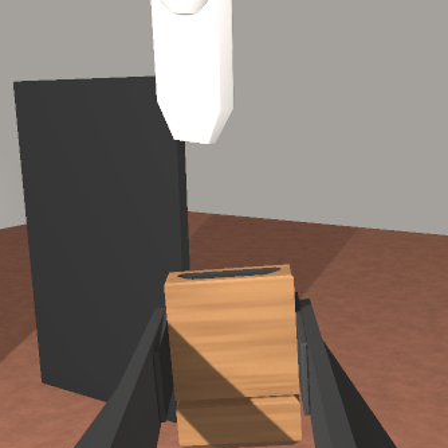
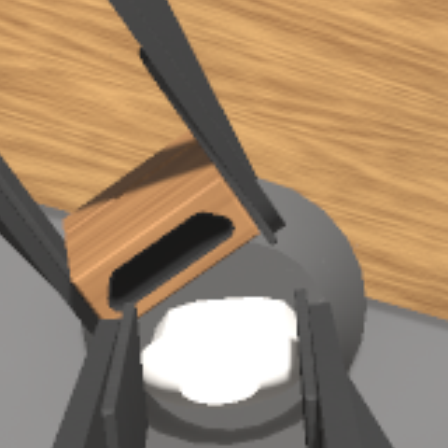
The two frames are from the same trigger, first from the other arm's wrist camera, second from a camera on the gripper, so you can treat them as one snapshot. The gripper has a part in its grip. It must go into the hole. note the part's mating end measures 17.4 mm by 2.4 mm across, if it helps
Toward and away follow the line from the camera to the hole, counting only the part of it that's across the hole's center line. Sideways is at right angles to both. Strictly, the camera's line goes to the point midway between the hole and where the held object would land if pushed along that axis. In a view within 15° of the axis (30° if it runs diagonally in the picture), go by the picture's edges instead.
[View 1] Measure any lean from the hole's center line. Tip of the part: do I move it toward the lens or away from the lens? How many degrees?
Toward the lens, 10.3°
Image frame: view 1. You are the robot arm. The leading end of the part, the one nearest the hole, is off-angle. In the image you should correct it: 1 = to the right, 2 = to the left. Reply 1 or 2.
1
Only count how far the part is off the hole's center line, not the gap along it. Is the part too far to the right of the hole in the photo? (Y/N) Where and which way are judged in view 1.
N
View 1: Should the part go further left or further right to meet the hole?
right
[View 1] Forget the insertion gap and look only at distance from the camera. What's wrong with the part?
Too far from the camera.
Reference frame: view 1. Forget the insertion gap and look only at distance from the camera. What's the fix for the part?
Move it toward the camera.
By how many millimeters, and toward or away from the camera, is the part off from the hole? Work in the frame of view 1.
2.3 mm away from the camera.
